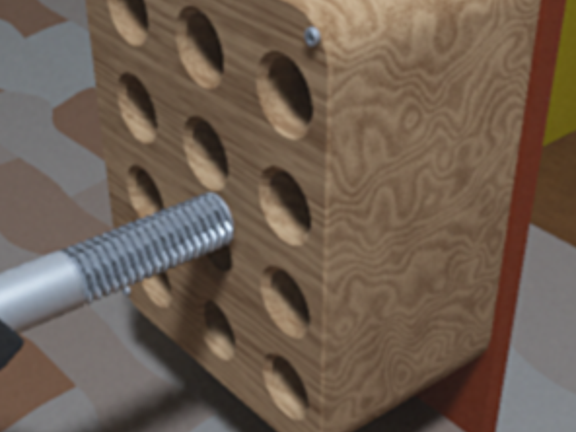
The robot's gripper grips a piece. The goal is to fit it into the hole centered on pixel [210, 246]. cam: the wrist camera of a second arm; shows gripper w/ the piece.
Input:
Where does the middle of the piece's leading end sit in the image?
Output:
(218, 218)
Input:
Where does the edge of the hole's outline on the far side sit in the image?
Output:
(198, 251)
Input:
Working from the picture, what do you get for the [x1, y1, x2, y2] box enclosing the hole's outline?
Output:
[193, 218, 228, 273]
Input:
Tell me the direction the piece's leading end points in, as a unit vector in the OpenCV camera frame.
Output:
[0.77, -0.38, 0.51]
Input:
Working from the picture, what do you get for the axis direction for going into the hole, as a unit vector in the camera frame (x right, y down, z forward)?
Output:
[0.77, -0.38, 0.51]
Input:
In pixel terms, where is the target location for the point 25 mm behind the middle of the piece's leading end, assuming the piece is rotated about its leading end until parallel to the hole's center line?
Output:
(142, 250)
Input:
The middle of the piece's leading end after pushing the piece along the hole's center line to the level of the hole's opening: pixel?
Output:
(222, 216)
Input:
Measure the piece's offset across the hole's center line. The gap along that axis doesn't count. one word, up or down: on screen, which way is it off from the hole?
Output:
up
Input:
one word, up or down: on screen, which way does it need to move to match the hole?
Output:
down
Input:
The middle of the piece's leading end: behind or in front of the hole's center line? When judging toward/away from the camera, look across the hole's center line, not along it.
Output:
In front
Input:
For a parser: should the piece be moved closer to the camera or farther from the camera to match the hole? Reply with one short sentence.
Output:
It should be moved farther from the camera.
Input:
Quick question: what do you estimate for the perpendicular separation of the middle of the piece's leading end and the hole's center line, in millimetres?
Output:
15.5
